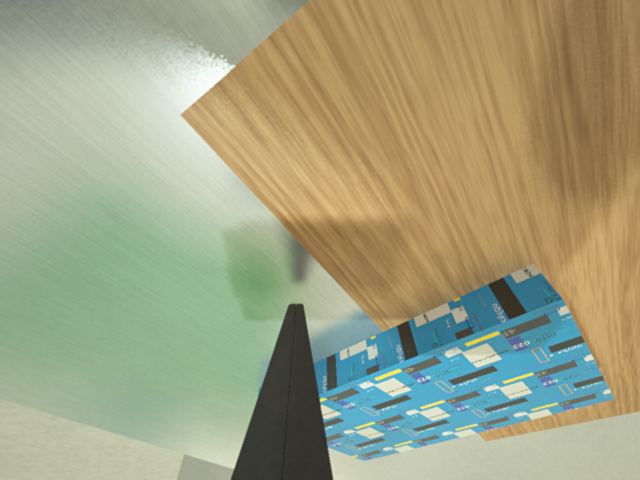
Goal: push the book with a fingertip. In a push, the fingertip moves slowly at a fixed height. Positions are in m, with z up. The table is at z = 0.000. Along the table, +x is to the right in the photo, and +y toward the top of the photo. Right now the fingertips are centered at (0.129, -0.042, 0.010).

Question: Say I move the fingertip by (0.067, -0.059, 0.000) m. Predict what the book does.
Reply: It slides, and turns clockwise by about 5° (seen from above).

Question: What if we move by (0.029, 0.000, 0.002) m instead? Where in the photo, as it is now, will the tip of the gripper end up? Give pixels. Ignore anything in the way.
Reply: (358, 313)

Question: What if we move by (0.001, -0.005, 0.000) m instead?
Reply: (300, 316)
